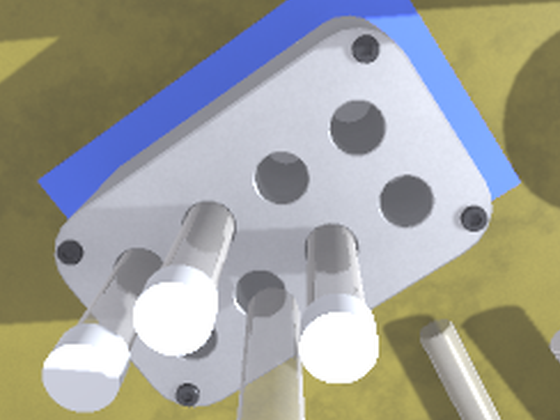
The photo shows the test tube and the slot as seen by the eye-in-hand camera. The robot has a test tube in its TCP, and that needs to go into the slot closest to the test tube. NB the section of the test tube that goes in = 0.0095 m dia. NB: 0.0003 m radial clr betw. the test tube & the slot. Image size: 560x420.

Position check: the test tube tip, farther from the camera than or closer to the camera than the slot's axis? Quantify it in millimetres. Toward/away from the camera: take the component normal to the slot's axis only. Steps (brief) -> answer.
Leading end at (273, 309), slot at (260, 294)
Gap along the axis ≈ 10.0 mm
Pushed straight in, it lands at (275, 288)
Its miss has a component of 7.8 px closer to the camera
Scale that way ≈ 4.63 px/mm
Offset = 7.8 / 4.63 = 1.7 mm
So: closer, 1.7 mm
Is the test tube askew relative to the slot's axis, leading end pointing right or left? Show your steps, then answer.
Leading end at (273, 309)
30 mm back along its center line: (271, 390)
If it were straight, that would be at (264, 390)
The difference has a component of 6.9 px right
At about 6.63 px/mm, that's 6.9 / 6.63 = 1.0 mm
Its tail end leans asin(1.0 / 30) = 2° that way, so its leading end points left
So: left
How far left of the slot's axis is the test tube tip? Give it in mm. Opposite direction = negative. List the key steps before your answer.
Leading end at (273, 309), slot at (260, 294)
Gap along the axis ≈ 10.0 mm
Pushed straight in, it lands at (275, 288)
Its miss has a component of 14.5 px right
Scale that way ≈ 5.02 px/mm
Offset = 14.5 / 5.02 = 2.9 mm
So: -2.9
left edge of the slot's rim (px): (234, 291)
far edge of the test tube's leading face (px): (270, 330)
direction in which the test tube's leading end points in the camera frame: [-0.02, -0.33, 0.94]
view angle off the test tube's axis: 24 degrees
